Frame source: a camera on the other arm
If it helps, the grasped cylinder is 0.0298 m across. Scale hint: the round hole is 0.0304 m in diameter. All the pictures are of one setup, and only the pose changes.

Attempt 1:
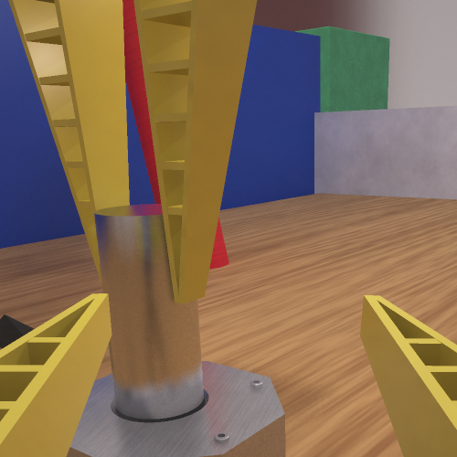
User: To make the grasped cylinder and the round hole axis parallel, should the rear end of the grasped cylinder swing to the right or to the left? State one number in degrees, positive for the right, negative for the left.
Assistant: 0
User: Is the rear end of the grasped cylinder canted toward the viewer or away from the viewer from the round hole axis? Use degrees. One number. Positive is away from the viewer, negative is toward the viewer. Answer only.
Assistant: 0
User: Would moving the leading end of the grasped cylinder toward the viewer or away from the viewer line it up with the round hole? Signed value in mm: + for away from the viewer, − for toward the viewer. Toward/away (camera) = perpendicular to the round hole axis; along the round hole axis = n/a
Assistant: 0.0
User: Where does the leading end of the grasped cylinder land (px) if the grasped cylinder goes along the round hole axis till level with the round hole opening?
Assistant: (160, 400)
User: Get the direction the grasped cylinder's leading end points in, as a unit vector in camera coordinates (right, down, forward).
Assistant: [0.03, 0.95, 0.31]

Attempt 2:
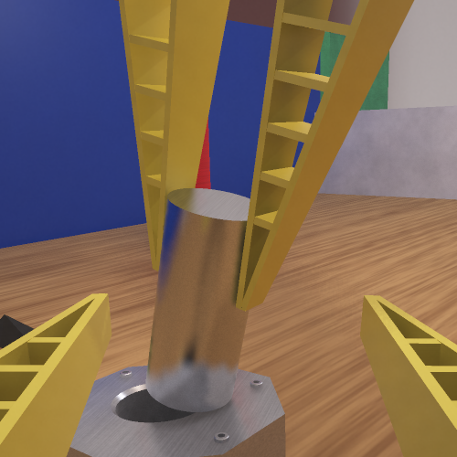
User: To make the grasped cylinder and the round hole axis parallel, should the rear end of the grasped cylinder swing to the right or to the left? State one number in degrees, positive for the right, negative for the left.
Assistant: -10
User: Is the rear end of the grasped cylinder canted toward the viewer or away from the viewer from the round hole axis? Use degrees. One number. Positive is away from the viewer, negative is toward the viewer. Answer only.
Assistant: -11
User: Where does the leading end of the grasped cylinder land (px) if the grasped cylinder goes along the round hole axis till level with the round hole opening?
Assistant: (190, 398)
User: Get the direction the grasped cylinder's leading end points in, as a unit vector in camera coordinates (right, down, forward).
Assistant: [-0.18, 0.88, 0.44]

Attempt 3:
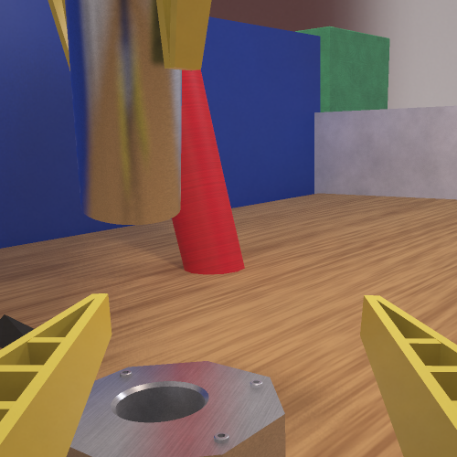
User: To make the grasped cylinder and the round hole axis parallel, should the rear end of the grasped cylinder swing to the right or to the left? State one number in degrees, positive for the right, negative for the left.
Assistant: -3
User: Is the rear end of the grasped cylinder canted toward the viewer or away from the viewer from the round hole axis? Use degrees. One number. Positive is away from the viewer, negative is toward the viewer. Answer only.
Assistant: -14
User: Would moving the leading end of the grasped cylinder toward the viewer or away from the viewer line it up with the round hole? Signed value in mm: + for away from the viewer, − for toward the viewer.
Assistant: +1.2
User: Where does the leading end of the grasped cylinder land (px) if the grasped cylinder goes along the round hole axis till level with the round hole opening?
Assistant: (149, 403)
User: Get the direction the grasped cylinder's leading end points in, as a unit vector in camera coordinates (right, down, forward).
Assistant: [-0.08, 0.86, 0.51]

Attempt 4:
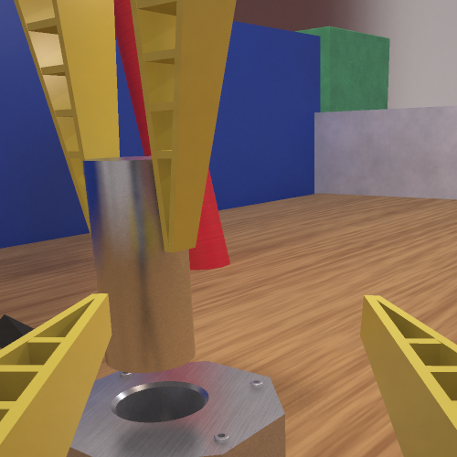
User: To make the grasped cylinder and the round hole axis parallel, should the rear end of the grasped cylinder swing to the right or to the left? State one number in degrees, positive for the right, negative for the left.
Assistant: 0
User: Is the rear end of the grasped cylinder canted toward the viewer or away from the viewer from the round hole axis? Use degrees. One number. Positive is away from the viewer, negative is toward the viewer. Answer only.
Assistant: 0
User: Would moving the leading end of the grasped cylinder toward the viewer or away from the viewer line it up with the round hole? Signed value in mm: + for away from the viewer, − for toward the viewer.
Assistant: -1.9
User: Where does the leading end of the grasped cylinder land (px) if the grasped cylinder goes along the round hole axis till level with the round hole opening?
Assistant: (154, 398)
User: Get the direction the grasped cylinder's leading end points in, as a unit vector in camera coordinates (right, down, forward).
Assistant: [0.03, 0.95, 0.31]

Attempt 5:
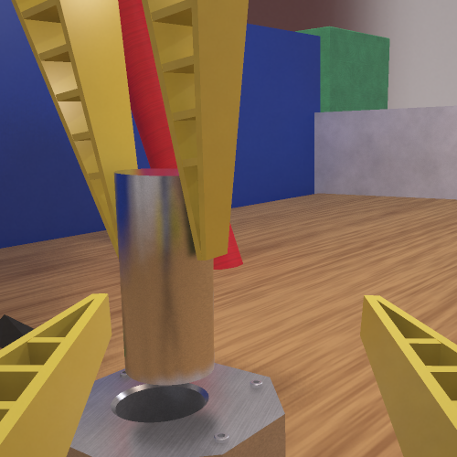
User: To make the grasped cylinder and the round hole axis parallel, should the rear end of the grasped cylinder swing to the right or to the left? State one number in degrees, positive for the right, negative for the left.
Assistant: -2
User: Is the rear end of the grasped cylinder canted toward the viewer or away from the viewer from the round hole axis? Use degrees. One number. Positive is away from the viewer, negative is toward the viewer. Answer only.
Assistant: -1
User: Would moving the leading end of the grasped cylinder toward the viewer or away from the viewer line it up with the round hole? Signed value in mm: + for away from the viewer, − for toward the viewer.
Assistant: -0.8
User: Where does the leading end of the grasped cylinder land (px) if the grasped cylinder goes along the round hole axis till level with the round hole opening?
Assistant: (172, 398)
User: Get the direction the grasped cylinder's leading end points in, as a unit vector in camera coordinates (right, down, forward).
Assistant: [-0.02, 0.95, 0.32]

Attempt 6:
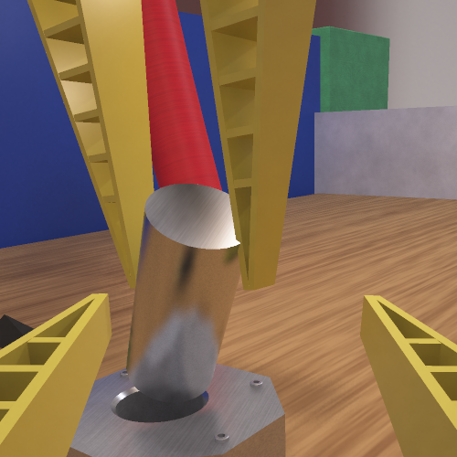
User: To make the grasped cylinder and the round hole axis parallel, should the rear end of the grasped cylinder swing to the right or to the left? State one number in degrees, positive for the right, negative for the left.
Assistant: -10
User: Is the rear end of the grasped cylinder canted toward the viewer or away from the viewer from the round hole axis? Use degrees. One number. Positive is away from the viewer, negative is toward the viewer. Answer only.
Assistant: -29
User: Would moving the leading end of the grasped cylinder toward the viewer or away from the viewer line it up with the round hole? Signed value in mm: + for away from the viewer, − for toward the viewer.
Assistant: -3.9
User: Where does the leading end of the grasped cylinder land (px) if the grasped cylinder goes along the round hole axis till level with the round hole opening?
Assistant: (172, 394)
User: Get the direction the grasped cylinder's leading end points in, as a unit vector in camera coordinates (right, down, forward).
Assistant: [-0.23, 0.70, 0.68]

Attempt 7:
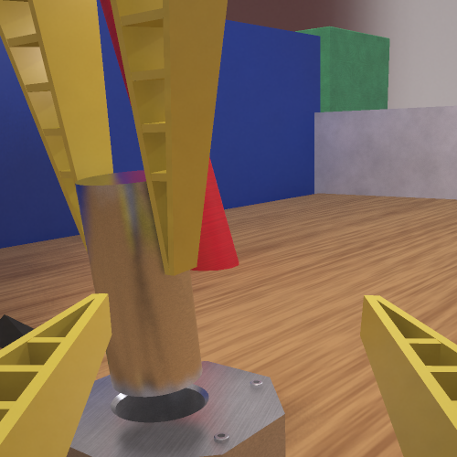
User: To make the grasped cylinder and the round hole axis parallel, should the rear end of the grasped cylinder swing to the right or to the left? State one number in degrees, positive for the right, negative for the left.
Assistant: +3
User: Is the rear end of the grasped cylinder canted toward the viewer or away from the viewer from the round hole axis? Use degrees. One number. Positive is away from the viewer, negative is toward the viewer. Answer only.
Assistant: -3
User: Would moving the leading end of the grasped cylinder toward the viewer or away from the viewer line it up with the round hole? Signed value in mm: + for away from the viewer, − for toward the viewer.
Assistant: +4.2
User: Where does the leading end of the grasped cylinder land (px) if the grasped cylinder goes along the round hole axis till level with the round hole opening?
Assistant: (160, 405)
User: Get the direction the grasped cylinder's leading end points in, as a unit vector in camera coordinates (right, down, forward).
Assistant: [0.07, 0.93, 0.37]

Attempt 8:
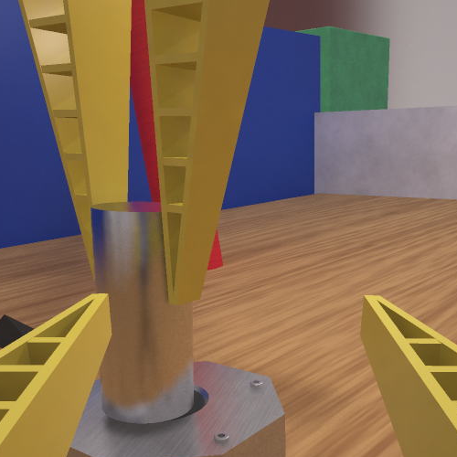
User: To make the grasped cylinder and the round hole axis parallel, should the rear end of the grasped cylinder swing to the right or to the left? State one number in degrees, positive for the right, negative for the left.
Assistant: -3
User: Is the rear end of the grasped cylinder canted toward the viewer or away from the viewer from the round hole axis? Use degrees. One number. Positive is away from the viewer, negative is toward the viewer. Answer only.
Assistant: 0
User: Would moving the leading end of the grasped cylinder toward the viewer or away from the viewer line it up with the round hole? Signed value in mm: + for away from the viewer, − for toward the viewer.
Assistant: +5.9
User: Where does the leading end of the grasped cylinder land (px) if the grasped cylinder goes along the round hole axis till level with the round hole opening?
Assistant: (148, 409)
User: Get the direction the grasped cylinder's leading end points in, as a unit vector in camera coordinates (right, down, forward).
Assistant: [-0.02, 0.96, 0.29]
